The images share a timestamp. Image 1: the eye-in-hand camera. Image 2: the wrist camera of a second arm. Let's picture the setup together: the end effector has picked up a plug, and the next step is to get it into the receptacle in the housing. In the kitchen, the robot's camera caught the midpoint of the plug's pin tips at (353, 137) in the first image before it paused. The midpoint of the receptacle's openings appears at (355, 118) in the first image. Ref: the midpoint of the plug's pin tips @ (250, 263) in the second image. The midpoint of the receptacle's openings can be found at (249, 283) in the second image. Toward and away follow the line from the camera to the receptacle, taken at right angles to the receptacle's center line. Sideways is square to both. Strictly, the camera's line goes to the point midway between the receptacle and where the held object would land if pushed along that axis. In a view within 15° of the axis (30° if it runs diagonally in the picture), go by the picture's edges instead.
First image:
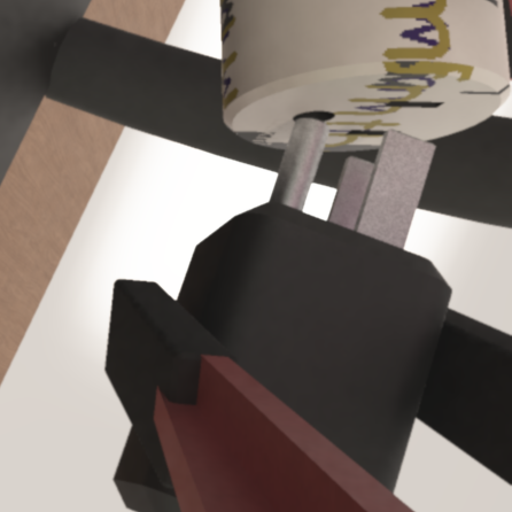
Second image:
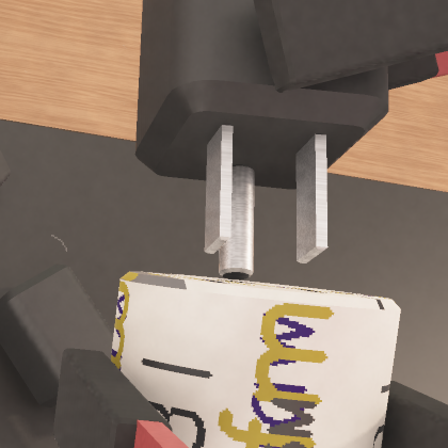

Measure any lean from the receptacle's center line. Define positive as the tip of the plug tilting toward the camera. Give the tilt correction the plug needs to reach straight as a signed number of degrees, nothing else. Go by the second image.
-19.3
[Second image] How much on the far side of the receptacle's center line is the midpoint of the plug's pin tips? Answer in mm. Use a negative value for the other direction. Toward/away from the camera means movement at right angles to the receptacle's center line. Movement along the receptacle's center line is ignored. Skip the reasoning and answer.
0.3
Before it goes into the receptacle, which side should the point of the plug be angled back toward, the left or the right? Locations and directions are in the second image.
It should be angled back toward the left.
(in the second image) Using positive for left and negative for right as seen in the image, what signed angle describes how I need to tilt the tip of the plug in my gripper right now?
5.9°
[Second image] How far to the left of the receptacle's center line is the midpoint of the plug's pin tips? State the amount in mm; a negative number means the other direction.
0.2
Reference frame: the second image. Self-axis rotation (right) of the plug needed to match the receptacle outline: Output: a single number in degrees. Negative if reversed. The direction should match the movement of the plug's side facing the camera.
0.0
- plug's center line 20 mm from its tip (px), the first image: (311, 268)
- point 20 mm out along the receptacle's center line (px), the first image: (364, 258)
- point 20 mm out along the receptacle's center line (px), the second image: (268, 140)
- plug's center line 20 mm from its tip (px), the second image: (252, 134)
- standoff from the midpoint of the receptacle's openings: 2.8 mm
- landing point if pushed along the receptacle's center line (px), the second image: (247, 283)
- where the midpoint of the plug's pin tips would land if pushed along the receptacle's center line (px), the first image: (352, 118)
